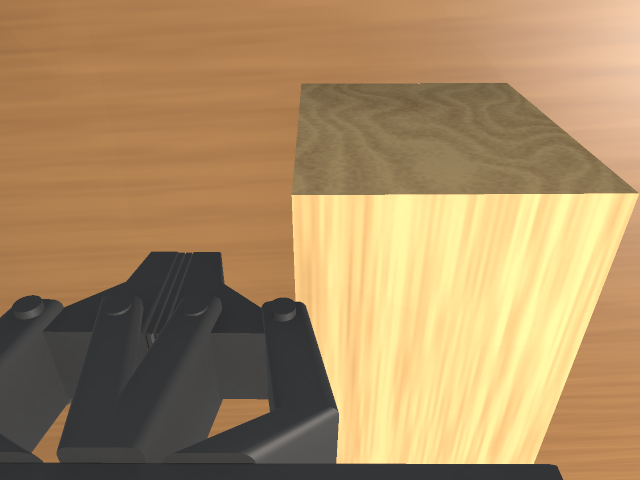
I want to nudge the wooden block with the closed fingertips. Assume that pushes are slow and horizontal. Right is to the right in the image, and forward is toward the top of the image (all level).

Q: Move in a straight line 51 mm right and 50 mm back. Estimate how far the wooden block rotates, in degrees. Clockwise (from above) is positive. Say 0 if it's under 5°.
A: -28

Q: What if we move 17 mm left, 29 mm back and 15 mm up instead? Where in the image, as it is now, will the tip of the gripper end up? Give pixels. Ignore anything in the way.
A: (116, 427)

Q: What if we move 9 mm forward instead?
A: (184, 248)
